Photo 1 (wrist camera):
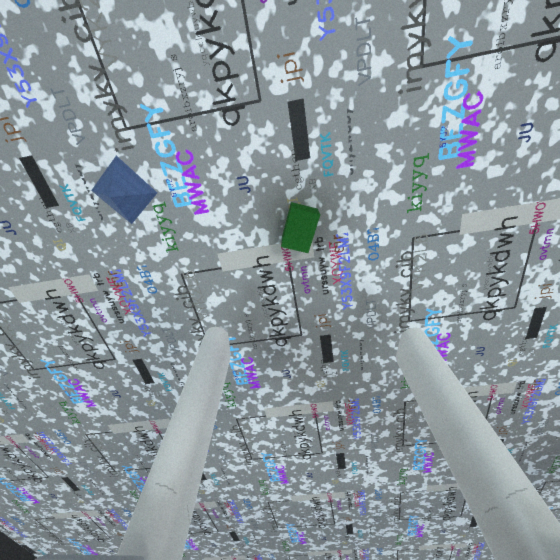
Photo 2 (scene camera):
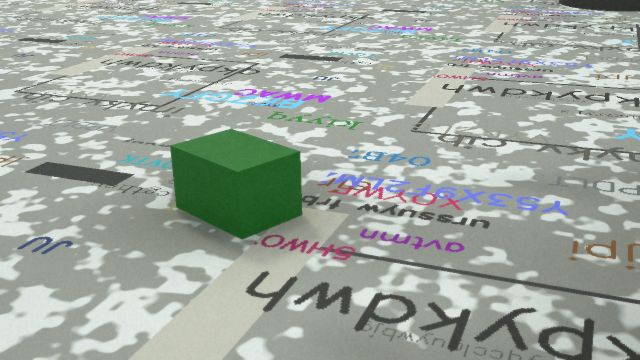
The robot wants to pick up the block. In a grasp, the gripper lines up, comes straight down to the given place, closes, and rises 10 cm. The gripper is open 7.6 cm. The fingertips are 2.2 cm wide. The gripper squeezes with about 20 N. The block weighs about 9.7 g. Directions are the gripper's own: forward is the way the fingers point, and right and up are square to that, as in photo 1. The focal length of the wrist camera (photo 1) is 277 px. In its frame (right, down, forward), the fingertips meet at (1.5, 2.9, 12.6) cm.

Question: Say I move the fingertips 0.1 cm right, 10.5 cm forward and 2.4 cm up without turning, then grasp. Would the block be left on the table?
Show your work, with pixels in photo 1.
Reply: Open fingertips: (253, 226) and (354, 225)
Their height above the table: 0.3 cm
Way in: clear.
The fingers overlap it by 1.5 cm from their tips.
Width at the pads: 2.2 cm
Once gripped, the pads press on it head-on.
Weight: about 9.7 g
Center of mass: (299, 227), 0.1 cm horizontally from the middle of where it's gripped
The pads can hold that.
Answer: No

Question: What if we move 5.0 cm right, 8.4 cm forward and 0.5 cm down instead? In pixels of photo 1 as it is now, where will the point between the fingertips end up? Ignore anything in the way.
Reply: (370, 273)

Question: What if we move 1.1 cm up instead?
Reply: (314, 325)

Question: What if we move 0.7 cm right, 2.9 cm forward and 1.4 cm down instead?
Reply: (318, 330)

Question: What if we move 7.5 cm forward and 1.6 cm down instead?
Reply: (302, 292)
